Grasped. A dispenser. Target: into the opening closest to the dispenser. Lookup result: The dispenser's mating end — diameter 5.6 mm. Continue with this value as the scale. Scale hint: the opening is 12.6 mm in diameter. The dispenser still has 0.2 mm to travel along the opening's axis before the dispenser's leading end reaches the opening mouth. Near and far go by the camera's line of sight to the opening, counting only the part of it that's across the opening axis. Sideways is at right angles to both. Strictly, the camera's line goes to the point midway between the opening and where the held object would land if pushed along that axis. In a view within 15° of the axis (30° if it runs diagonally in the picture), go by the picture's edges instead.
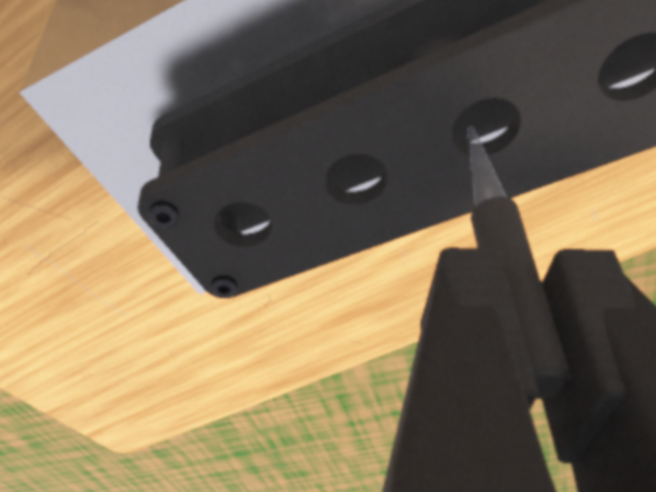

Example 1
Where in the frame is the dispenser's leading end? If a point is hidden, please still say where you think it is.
(470, 128)

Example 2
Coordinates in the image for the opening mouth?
(486, 128)

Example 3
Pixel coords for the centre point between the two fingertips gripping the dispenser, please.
(511, 289)

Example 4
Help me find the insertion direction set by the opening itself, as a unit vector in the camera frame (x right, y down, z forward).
[0.00, -0.80, 0.60]

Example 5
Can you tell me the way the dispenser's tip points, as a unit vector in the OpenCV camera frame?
[0.00, -0.80, 0.60]

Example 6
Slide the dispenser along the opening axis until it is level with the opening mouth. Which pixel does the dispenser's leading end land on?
(470, 128)

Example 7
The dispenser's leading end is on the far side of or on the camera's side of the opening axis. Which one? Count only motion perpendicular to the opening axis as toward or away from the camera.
camera's side

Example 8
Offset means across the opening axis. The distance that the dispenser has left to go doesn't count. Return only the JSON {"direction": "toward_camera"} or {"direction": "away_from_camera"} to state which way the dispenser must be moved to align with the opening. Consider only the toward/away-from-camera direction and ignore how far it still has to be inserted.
{"direction": "away_from_camera"}

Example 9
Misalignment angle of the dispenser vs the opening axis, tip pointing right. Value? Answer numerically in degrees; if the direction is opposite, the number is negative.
0

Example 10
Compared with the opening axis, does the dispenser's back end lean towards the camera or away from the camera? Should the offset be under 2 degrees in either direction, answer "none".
none

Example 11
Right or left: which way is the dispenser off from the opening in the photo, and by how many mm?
Left, 3 mm
